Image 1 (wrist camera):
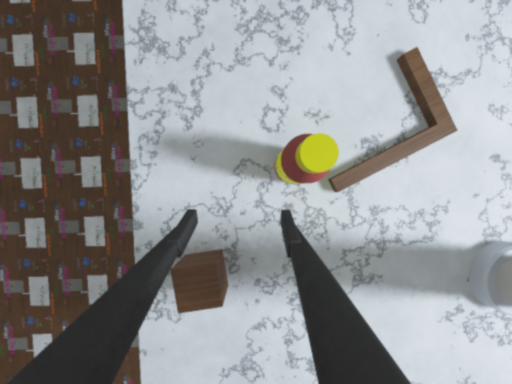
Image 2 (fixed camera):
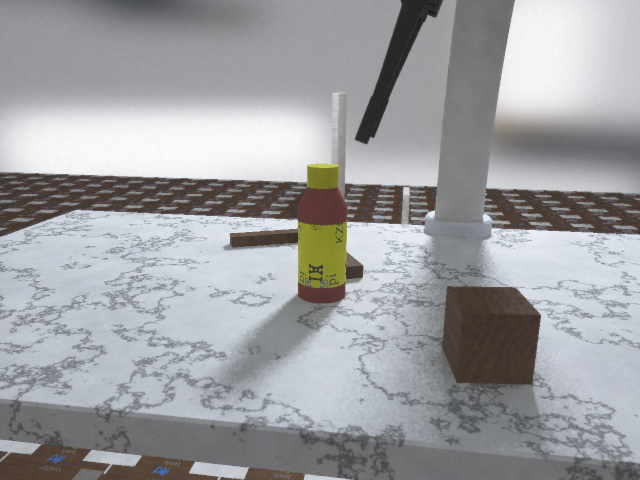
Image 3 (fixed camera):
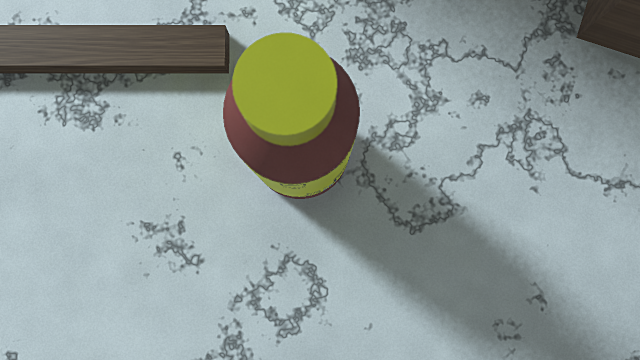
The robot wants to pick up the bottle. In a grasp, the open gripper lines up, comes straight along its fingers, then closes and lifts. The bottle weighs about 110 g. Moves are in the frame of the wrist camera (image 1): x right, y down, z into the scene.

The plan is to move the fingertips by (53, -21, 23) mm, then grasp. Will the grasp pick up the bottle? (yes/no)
no
